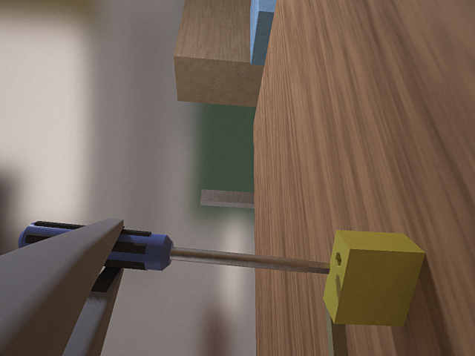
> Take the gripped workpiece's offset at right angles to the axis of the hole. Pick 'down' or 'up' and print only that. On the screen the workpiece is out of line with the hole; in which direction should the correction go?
up

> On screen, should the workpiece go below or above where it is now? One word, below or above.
above

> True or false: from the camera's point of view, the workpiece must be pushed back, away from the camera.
False

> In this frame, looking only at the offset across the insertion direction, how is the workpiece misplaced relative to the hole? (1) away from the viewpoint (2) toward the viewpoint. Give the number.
1

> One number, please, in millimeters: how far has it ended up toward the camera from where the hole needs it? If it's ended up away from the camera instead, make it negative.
-2.7 mm

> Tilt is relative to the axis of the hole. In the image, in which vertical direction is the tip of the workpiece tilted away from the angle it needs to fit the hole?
Down

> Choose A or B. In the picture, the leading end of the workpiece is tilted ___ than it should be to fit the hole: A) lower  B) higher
A
